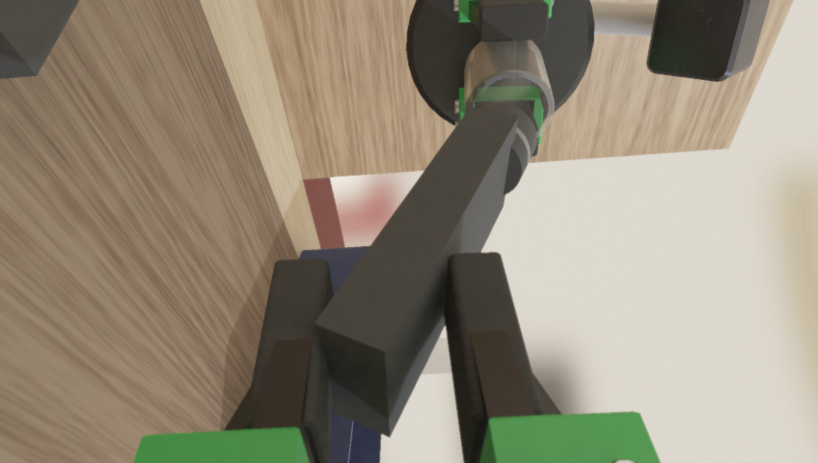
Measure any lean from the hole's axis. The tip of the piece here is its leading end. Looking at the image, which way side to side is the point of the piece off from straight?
Right
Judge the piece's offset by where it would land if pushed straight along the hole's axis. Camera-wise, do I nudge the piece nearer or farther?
nearer
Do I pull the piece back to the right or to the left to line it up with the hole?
right
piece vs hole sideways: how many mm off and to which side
2 mm, left
